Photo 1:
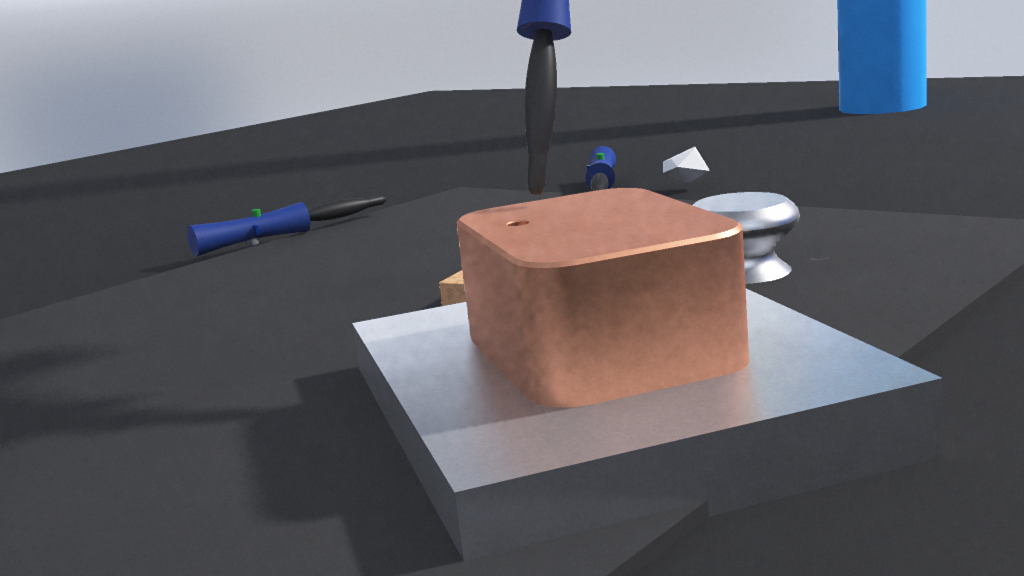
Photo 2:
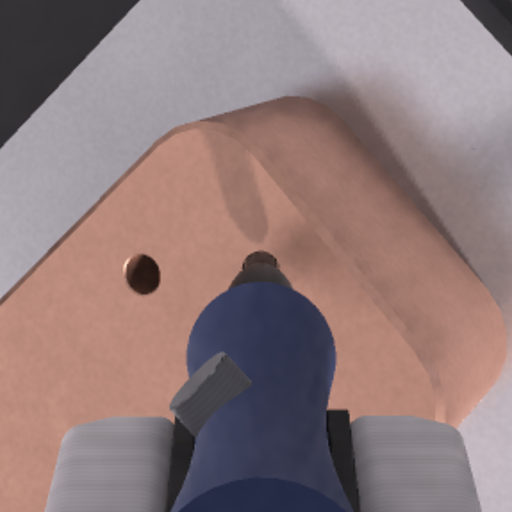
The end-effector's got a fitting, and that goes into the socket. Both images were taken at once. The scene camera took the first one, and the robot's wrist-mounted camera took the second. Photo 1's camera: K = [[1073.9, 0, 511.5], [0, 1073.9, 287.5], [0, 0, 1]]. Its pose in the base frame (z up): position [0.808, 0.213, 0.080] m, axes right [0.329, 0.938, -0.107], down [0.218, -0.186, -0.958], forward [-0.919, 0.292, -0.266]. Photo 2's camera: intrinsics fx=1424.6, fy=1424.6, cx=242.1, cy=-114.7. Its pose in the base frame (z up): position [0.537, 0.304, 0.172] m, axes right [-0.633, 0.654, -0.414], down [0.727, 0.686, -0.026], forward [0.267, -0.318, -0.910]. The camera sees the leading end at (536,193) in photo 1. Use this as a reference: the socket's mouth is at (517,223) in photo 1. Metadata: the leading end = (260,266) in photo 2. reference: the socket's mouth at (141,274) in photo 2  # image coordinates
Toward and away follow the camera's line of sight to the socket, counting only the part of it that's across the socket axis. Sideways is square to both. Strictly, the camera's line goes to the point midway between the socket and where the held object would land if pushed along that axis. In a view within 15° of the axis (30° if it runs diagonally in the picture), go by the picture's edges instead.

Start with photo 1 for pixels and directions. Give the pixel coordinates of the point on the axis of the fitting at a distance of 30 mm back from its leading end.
(542,52)

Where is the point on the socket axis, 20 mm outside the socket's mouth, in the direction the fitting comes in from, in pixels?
(506,120)

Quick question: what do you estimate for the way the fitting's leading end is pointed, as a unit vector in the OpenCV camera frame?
[-0.05, 0.99, -0.12]

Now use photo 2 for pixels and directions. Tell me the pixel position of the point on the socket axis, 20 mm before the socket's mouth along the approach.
(40,322)

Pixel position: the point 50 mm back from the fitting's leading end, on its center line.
(261,419)

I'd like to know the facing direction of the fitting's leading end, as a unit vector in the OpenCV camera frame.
[0.01, 0.07, 1.00]

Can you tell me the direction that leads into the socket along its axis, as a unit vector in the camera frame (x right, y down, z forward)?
[0.41, 0.03, 0.91]

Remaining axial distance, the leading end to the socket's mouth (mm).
2.7 mm

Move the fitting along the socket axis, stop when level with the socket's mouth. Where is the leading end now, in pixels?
(271,261)

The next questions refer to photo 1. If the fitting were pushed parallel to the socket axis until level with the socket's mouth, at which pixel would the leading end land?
(537,206)

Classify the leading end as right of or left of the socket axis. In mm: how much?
right, 4.3 mm

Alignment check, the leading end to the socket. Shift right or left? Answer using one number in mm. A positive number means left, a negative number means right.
4.3

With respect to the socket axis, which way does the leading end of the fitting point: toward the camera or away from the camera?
toward

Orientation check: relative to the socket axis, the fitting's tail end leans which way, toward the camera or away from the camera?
away

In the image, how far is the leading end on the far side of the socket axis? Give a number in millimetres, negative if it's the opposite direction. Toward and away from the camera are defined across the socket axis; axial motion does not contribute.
14.8

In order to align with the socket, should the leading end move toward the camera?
yes

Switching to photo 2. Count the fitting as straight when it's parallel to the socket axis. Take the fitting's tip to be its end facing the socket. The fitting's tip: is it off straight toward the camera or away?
Away, by 22°.
